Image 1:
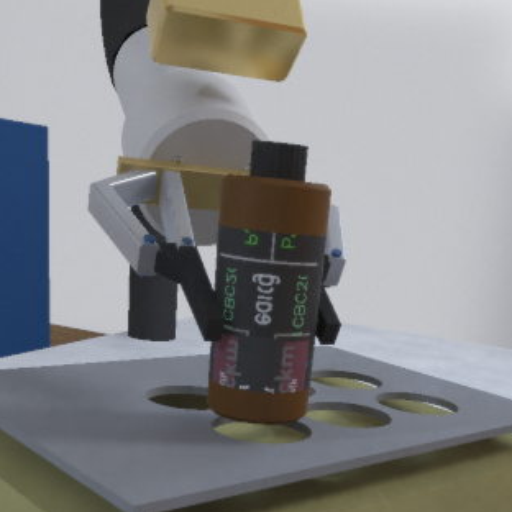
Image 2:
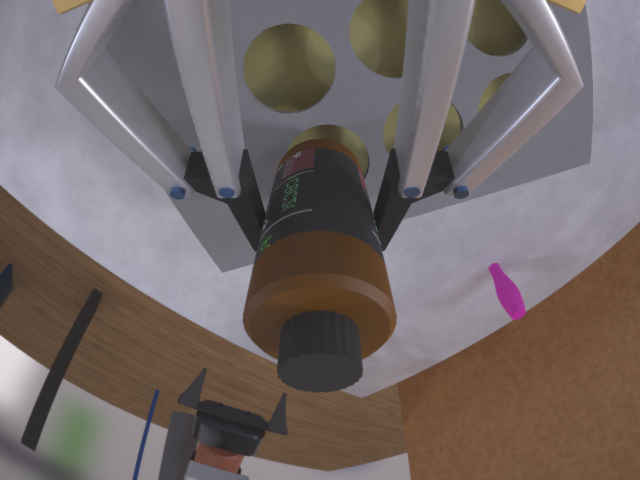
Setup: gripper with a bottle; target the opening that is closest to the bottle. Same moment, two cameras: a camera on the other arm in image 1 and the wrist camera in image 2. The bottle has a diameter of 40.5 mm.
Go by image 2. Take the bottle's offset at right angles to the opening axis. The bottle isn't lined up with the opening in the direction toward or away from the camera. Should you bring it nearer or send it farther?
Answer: Nearer
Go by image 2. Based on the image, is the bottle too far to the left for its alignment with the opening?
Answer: Yes
